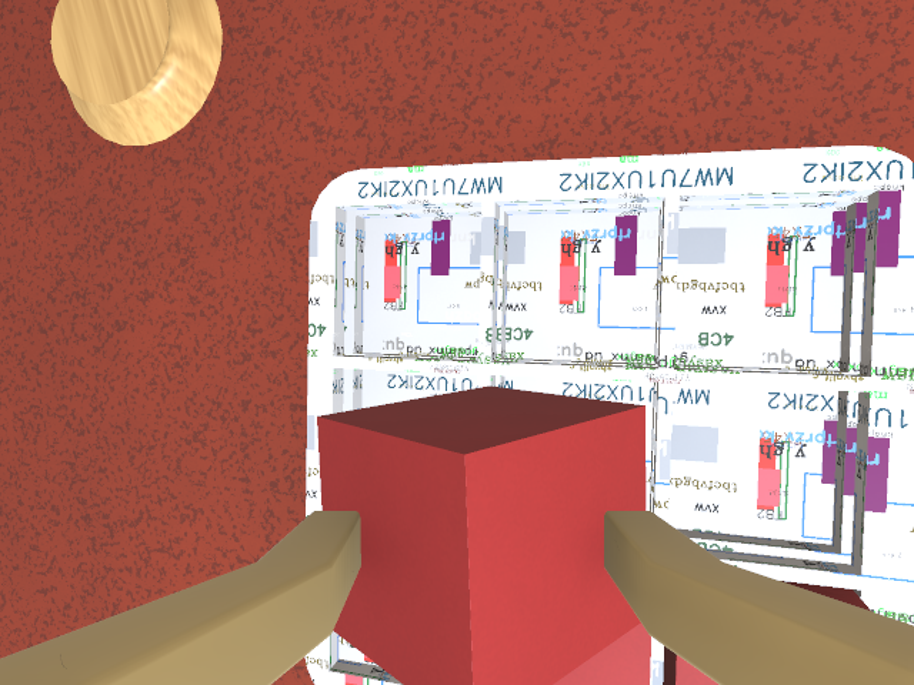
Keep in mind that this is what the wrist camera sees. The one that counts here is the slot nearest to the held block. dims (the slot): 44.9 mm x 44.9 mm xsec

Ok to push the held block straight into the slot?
No. Swing the held block's back end 33.3° right and 3.4° up in the image, pivoting on its leading end. Then guide it straight in.
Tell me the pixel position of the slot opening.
(569, 460)
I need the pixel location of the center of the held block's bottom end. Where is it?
(560, 489)
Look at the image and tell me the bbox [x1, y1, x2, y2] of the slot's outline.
[486, 375, 658, 551]
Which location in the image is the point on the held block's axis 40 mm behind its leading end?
(419, 542)
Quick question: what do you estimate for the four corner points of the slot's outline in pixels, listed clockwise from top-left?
(490, 375), (658, 382), (652, 551), (486, 532)
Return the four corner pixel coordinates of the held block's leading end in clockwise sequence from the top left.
(489, 385), (645, 405), (647, 618), (494, 554)
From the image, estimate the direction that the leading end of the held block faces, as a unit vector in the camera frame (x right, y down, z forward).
[0.75, -0.08, 0.66]
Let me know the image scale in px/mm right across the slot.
3.7
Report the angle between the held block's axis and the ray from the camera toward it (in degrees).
42.5°
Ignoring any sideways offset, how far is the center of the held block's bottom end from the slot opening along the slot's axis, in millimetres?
Hard to tell when looking along the axis: roughly 16 to 34 mm. A look from the side would settle it.
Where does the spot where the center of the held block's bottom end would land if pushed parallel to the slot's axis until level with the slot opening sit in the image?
(570, 459)
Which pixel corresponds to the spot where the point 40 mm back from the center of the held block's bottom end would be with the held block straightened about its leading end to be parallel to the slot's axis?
(536, 555)
